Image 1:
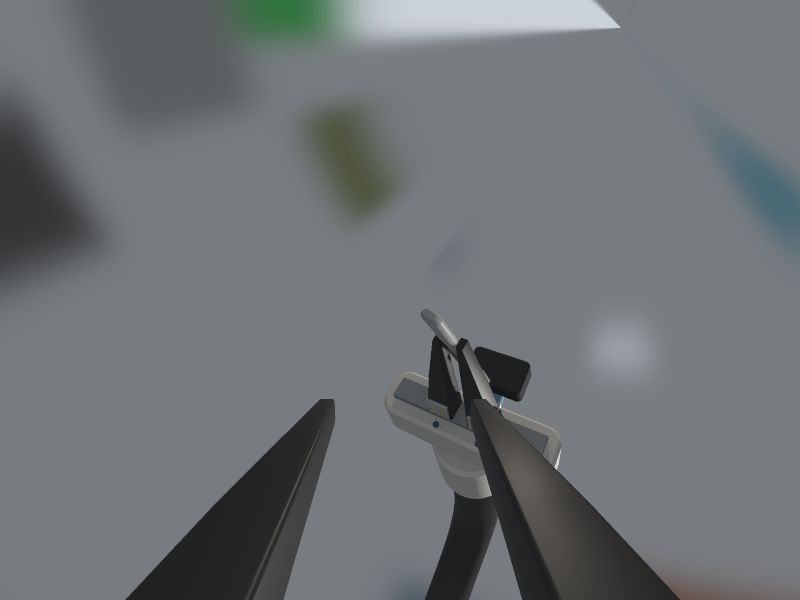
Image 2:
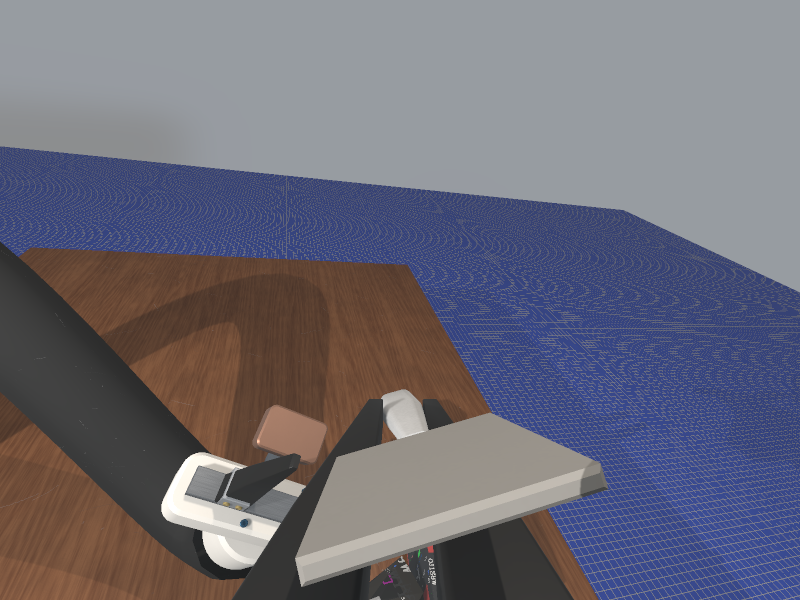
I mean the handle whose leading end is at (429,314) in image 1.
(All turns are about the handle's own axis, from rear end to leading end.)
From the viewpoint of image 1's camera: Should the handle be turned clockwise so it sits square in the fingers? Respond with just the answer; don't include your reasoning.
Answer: No
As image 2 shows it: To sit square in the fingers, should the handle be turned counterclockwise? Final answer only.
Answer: No
